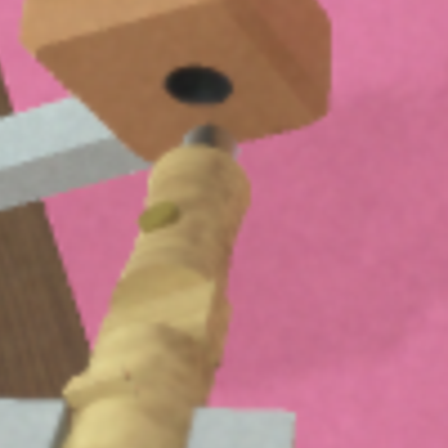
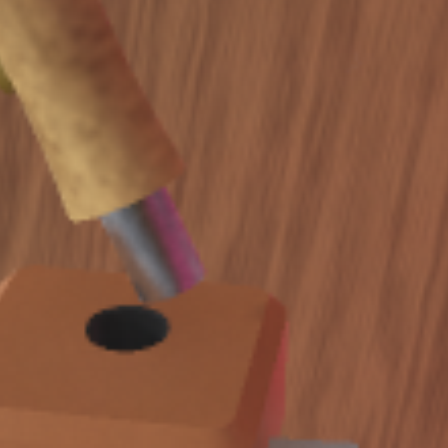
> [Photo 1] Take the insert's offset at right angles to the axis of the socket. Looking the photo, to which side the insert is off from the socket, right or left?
Right

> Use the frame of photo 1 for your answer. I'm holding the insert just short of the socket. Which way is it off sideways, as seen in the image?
Right.

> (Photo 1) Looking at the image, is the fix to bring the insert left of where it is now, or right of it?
The fix is to bring it left.

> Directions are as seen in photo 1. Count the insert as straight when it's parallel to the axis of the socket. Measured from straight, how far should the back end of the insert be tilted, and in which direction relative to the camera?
27.5°, away from the camera

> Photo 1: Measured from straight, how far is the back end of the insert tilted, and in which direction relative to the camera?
27.5°, toward the camera

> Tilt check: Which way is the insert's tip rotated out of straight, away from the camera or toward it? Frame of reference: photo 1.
The tip is rotated 27.5° away from the camera.

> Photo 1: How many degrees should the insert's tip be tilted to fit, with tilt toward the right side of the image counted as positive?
-5.6°

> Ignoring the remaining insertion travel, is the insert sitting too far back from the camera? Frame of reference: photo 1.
Yes.

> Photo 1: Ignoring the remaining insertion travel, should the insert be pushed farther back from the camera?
No.

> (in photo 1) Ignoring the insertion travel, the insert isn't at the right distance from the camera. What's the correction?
Bring it closer to the camera.
